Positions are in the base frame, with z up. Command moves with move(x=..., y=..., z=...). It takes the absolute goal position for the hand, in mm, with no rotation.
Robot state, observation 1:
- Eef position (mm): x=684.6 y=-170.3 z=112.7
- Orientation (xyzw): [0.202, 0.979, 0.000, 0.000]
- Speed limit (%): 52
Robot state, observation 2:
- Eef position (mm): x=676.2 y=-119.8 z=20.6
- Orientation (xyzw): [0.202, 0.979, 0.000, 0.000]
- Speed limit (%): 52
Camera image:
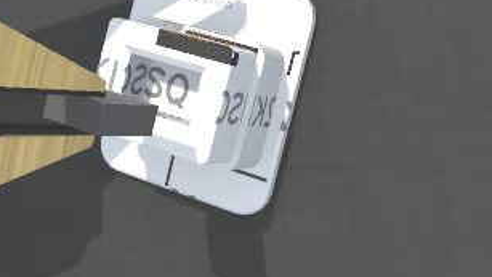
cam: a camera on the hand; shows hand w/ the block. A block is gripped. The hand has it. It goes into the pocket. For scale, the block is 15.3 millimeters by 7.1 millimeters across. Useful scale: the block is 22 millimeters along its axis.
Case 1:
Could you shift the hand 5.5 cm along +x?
move(x=731.2, y=-119.8, z=20.6)
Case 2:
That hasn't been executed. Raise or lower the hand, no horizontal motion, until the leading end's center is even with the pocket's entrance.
move(x=676.2, y=-119.8, z=5.6)
